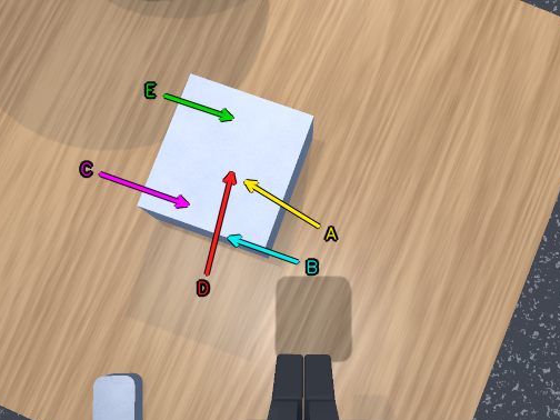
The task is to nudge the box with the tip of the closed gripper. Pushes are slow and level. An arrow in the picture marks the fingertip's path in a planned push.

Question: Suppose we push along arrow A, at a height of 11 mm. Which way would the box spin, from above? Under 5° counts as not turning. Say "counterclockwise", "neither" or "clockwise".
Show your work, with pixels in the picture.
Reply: The push goes from (318, 226) to (246, 182).
In the picture, it goes mostly left.
The center of mass is at (231, 169).
The push's line passes through the center of mass.
Pushing left, through the center of mass, slides it with almost no turn.
Answer: neither
